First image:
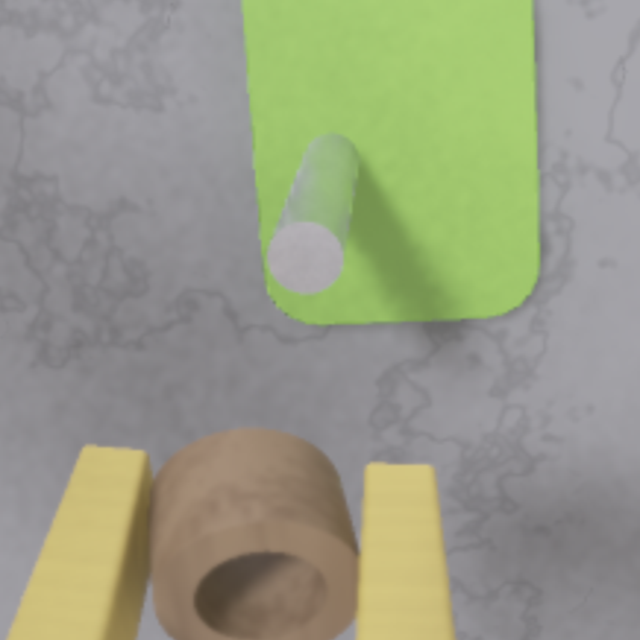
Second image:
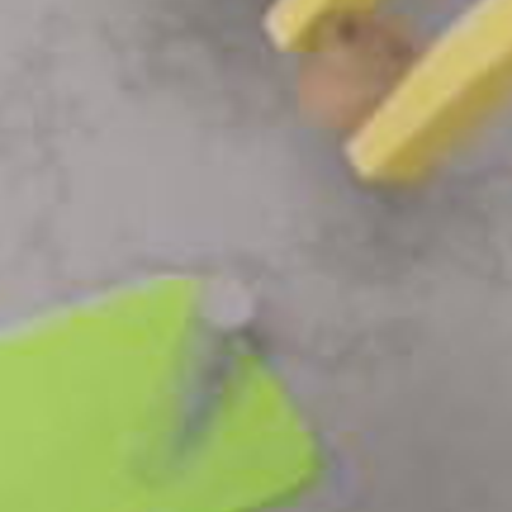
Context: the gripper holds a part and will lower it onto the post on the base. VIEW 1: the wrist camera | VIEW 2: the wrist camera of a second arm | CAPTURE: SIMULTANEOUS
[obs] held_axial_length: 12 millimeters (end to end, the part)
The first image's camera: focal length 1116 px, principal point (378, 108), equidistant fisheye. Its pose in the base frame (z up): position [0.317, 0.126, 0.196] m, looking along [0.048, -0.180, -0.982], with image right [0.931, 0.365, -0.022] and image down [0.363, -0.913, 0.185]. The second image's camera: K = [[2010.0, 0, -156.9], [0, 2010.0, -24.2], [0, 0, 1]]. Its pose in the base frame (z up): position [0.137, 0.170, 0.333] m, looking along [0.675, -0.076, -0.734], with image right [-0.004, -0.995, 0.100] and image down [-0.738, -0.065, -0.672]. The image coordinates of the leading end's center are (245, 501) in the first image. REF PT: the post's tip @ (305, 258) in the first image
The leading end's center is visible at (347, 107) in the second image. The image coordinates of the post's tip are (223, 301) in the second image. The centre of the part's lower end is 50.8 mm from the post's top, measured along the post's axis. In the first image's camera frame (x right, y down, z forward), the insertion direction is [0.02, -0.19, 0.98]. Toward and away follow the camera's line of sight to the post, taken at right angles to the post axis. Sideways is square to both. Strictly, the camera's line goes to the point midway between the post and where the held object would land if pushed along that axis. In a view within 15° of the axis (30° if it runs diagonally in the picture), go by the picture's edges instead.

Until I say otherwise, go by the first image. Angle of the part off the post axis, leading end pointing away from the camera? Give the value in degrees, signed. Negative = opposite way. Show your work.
Leading end at (245, 501)
10 mm back along its center line: (258, 579)
If it were straight, that would be at (229, 562)
The difference has a component of 13.2 px farther from the camera
At about 9.62 px/mm, that's 13.2 / 9.62 = 1.4 mm
Its rear end leans asin(1.4 / 10) = 8° that way, so its leading end points closer to the camera
Answer: -8
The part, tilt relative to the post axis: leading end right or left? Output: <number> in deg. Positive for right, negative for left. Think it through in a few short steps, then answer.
Leading end at (245, 501)
10 mm back along its center line: (258, 579)
If it were straight, that would be at (229, 562)
The difference has a component of 31.9 px right
At about 12.24 px/mm, that's 31.9 / 12.24 = 2.6 mm
Its rear end leans asin(2.6 / 10) = 15° that way, so its leading end points left
Answer: -15
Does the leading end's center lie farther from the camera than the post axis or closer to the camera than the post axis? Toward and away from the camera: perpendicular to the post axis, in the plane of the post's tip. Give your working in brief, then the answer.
The first image: leading end at (245, 501), post at (305, 258)
The second image: leading end at (347, 107), post at (223, 301)
Let g be the gap along the axis, d the offset away from the first image's camera, and s the offset to the right in the first image
s ≈ 0.4 mm
In the first image it looks 22.7 mm out along the axis: 0.33 g + 0.95 d = 22.7
In the second image it looks 33.6 mm out along the axis: 0.6 g + 0.43 d + 0.67 s = 33.6
Solving: g = 51.2 mm, d = 6.1 mm
Answer: farther
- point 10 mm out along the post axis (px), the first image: (298, 283)
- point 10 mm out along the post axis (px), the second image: (238, 267)
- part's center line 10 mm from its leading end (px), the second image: (370, 51)
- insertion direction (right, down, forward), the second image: [-0.10, 0.67, 0.73]
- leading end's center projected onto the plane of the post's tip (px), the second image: (260, 298)
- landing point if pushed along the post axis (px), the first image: (296, 303)
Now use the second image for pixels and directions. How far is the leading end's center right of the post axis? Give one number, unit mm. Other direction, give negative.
5.2
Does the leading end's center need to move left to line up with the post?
yes
